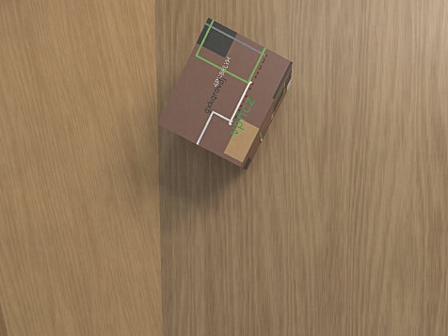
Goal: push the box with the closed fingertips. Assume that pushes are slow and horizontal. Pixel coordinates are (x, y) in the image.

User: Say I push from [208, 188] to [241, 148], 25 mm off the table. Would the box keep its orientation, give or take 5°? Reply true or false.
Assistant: false
